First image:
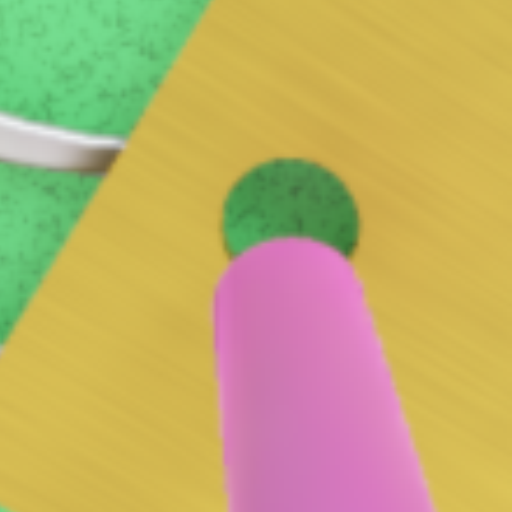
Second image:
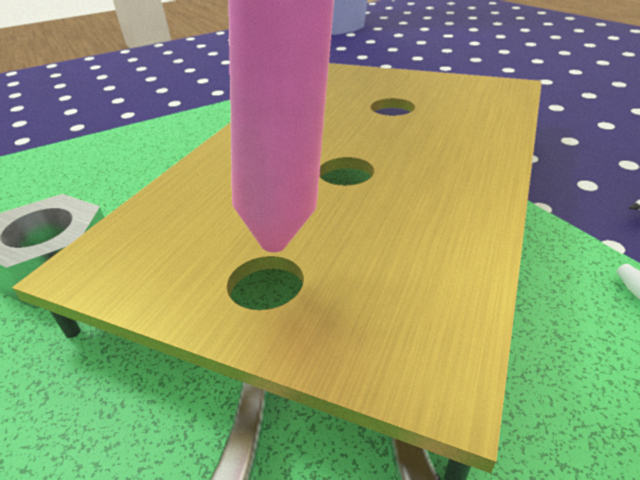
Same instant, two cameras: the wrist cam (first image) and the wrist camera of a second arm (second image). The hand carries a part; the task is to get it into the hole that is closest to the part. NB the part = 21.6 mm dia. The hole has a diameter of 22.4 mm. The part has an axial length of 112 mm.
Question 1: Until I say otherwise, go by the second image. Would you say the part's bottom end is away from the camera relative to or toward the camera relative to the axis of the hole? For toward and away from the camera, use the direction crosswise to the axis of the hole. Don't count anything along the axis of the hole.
toward
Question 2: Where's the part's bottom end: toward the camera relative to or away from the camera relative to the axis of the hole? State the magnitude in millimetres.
toward, 0.8 mm
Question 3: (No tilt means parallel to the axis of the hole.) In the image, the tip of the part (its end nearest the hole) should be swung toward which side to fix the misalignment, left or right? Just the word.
right
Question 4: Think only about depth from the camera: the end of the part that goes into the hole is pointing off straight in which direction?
Toward the camera
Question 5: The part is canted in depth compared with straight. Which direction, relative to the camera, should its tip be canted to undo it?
Away from the camera
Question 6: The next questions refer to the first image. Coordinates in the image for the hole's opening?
(289, 226)
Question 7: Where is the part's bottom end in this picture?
(281, 271)
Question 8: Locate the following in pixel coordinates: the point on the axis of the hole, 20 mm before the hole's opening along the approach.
(282, 258)
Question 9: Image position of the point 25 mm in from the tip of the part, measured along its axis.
(296, 347)
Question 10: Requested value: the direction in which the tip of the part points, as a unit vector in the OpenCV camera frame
[-0.13, -0.38, 0.91]
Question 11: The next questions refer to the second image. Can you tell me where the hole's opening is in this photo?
(265, 281)
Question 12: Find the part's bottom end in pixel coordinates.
(273, 246)
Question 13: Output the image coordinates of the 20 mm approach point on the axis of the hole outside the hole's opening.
(255, 226)
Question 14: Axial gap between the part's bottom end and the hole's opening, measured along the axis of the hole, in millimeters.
13.1 mm
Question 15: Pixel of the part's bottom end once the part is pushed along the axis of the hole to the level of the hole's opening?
(278, 280)
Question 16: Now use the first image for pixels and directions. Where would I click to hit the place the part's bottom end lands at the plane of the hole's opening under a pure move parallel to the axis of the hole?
(286, 249)
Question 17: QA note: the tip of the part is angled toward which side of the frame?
Left
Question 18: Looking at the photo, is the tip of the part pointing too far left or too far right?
It's pointing too far left.
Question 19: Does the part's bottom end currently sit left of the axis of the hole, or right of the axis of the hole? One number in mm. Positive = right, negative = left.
-0.6
